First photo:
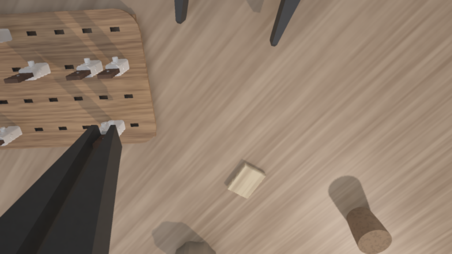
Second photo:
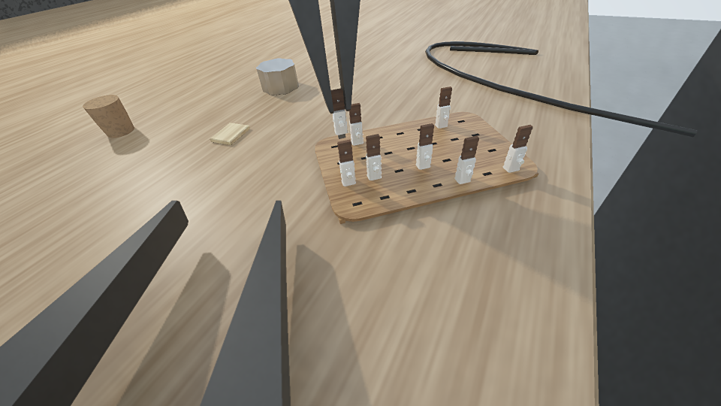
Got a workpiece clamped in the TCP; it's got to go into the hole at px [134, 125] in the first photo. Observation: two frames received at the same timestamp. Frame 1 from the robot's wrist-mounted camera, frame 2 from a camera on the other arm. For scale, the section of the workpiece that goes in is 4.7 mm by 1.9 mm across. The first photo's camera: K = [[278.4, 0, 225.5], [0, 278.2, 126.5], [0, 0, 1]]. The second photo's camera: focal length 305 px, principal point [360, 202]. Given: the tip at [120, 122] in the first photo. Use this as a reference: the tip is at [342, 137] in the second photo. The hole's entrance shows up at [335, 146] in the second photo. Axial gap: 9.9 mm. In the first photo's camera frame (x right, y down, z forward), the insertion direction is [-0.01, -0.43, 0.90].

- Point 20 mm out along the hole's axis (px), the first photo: [124, 139]
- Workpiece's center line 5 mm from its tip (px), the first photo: [117, 125]
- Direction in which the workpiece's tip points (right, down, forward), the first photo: [-0.02, -0.39, 0.92]
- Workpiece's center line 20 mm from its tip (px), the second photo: [338, 109]
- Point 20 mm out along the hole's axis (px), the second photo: [331, 120]
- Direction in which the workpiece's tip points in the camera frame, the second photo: [0.06, 0.69, 0.72]
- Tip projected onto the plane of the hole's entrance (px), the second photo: [343, 150]
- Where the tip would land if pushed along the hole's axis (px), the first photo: [125, 116]
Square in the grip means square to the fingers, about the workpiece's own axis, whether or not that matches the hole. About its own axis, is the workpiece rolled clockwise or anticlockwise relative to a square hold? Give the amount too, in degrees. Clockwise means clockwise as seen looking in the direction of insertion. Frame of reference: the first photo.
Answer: Unclear from this view: somewhere between 28° clockwise and 7° anticlockwise. I'd look again from closer, or from another side.
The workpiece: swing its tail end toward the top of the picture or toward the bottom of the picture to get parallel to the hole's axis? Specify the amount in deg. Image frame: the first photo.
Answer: 2° down
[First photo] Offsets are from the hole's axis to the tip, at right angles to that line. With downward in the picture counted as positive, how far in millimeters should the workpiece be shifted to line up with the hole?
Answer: +6 mm
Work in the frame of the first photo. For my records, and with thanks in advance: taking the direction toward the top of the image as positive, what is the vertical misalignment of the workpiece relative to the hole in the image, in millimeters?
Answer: +6 mm
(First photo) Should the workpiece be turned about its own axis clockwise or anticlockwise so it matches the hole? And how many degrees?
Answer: Can't tell exactly from this view: probably between 5° clockwise and 30° anticlockwise. A closer look or another angle would help.
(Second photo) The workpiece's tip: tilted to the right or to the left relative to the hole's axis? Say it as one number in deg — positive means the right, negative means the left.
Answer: 0
